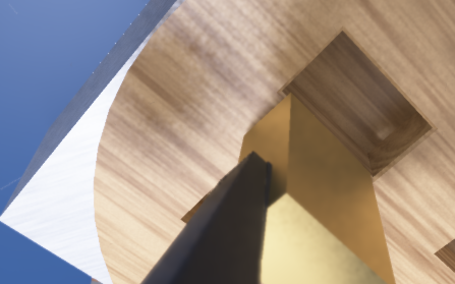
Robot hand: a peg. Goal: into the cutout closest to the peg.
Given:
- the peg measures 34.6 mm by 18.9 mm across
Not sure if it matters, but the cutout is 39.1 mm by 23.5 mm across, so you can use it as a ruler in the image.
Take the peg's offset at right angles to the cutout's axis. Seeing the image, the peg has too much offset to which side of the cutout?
The left

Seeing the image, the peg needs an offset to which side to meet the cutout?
The right

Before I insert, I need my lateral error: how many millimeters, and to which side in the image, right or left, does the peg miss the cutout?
16.2 mm, left

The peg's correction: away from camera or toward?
Toward the camera.

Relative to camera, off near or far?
Far

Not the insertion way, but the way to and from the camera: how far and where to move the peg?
10.7 mm closer to the camera

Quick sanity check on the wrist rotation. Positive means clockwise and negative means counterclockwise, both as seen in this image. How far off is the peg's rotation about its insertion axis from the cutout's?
2°
